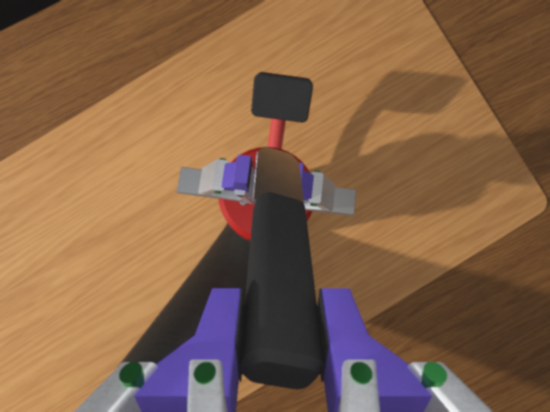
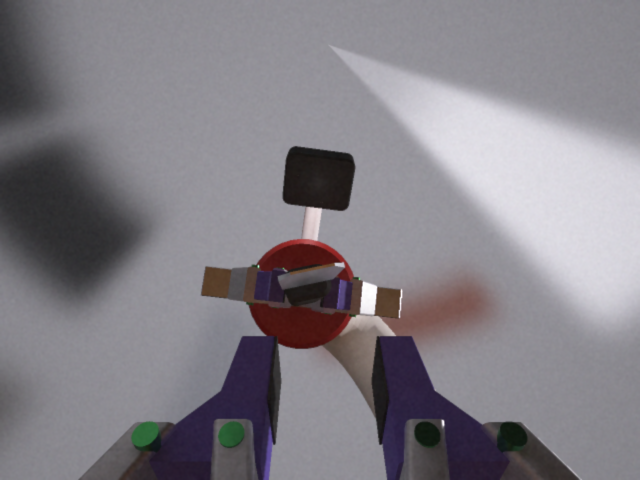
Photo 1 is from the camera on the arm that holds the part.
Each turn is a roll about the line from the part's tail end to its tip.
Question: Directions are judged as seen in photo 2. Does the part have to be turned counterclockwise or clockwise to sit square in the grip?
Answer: clockwise
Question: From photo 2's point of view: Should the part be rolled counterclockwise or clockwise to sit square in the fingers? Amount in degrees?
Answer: clockwise, 18.7 degrees
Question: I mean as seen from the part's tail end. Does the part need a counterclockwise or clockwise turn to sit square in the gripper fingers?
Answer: counterclockwise
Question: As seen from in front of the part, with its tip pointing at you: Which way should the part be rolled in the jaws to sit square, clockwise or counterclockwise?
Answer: clockwise
